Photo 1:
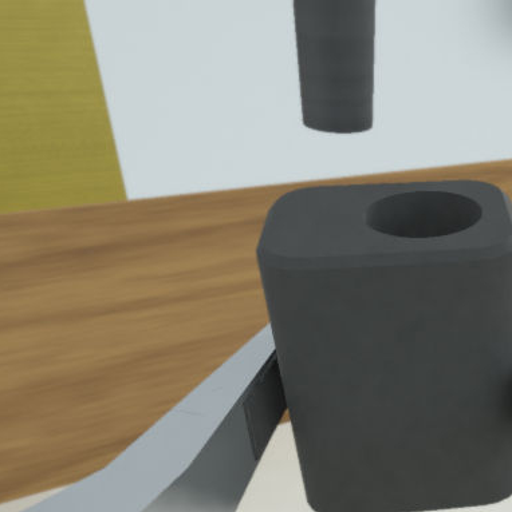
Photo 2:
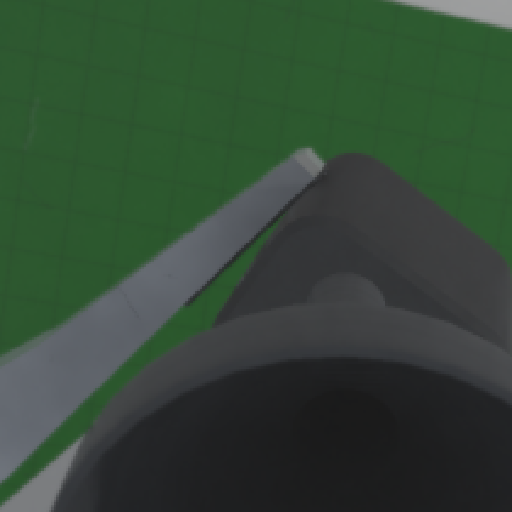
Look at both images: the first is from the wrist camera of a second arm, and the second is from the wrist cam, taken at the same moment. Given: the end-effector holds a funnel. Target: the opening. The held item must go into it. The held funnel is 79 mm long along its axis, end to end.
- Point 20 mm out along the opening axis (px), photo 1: (413, 73)
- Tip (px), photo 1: (338, 124)
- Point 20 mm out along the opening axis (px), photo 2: (378, 433)
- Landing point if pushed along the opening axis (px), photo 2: (354, 287)
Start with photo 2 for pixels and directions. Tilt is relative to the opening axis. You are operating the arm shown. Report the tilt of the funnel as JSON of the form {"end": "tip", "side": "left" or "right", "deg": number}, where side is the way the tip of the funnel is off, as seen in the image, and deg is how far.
{"end": "tip", "side": "left", "deg": 5.9}
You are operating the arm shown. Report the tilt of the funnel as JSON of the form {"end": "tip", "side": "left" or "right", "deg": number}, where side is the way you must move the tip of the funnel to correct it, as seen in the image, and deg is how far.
{"end": "tip", "side": "right", "deg": 5.9}
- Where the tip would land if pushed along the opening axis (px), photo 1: (347, 196)
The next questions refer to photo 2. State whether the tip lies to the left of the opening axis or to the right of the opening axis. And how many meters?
0.0080 m left
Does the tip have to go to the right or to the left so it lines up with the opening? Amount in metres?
0.0080 m right
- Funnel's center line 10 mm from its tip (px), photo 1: (336, 52)
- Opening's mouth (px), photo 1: (423, 213)
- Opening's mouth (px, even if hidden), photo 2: (390, 381)
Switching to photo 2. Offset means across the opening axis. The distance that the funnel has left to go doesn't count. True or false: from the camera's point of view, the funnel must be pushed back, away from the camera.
True
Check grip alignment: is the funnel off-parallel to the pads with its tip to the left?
Yes
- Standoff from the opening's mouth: 0.0113 m
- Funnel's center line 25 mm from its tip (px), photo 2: (345, 380)
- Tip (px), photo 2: (345, 311)
